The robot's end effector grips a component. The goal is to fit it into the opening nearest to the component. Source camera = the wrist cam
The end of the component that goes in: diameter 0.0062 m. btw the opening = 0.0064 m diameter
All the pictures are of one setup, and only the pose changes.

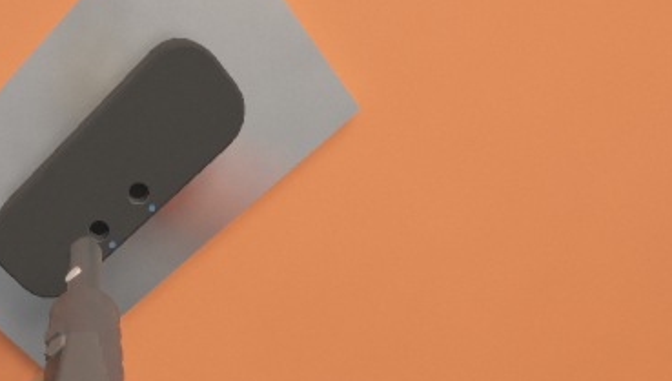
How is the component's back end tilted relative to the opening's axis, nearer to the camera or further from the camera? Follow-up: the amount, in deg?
Further, 5°
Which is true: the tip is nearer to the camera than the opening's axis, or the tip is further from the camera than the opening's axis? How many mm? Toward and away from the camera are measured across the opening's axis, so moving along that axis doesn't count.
Nearer, 3 mm
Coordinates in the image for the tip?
(85, 245)

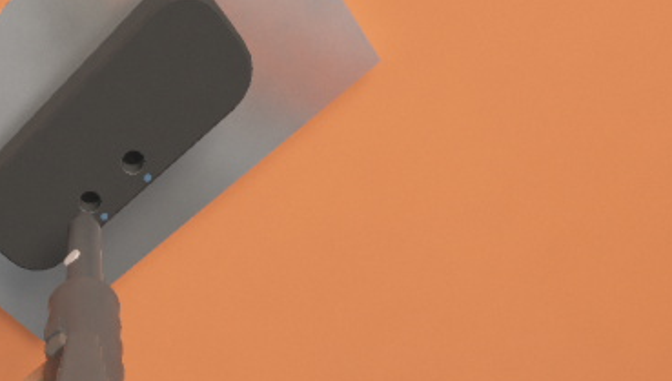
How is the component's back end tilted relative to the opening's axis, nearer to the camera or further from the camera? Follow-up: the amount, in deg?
Further, 1°
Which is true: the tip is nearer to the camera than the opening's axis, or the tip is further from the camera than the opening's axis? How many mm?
0 mm
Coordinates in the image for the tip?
(83, 220)
